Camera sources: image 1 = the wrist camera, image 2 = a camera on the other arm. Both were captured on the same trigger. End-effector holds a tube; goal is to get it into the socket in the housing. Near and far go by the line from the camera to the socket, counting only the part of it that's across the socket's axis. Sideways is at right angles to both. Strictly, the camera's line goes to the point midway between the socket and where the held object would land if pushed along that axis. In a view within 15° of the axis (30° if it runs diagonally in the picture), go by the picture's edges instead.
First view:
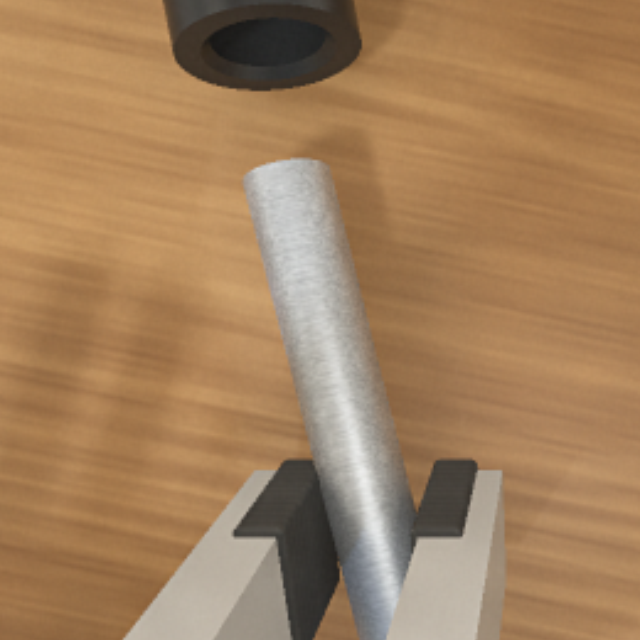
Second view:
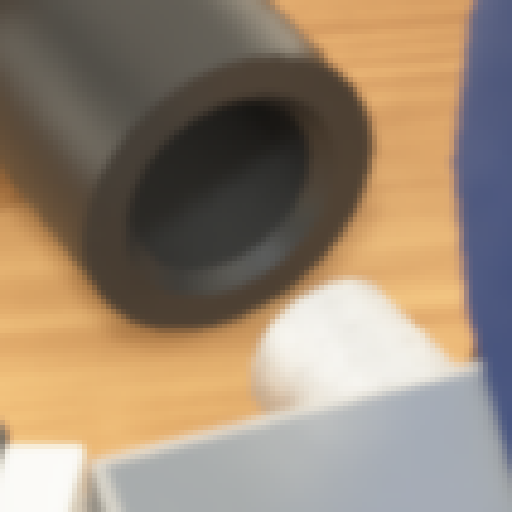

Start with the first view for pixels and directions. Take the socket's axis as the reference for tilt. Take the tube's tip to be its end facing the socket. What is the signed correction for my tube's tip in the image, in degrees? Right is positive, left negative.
3°

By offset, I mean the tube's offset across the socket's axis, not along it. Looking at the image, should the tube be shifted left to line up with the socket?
No

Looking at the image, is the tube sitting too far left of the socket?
Yes

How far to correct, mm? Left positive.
-1 mm

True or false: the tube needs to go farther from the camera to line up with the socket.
False
